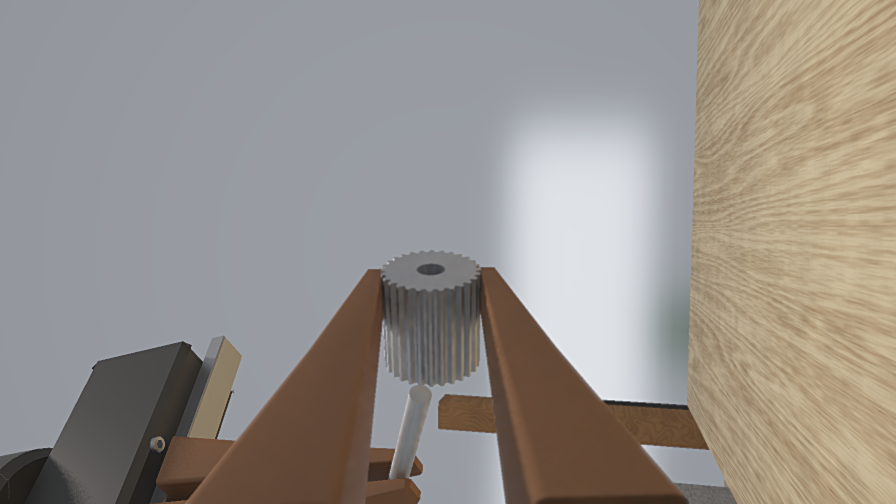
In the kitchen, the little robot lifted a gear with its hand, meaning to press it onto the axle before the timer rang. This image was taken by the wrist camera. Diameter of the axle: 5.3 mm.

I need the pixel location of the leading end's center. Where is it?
(432, 360)
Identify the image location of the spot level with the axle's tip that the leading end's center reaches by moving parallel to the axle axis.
(421, 401)
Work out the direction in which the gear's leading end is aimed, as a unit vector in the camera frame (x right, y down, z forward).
[0.01, 0.92, 0.39]
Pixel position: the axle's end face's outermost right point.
(431, 397)
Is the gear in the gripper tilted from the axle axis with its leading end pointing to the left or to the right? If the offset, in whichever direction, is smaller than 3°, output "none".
right
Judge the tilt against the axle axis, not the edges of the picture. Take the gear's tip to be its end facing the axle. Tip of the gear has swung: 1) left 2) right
2
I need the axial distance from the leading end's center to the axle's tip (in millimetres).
15.6 mm
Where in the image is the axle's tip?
(420, 394)
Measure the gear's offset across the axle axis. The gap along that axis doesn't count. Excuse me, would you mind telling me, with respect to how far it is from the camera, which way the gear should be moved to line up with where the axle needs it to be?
Farther from the camera
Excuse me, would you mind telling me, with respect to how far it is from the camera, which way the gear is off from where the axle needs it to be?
Too near the camera
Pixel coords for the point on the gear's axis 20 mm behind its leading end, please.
(430, 275)
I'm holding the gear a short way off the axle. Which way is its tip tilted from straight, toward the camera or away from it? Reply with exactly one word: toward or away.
toward
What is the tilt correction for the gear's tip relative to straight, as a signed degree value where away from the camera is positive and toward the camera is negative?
+19°
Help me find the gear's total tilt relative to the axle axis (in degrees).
24°
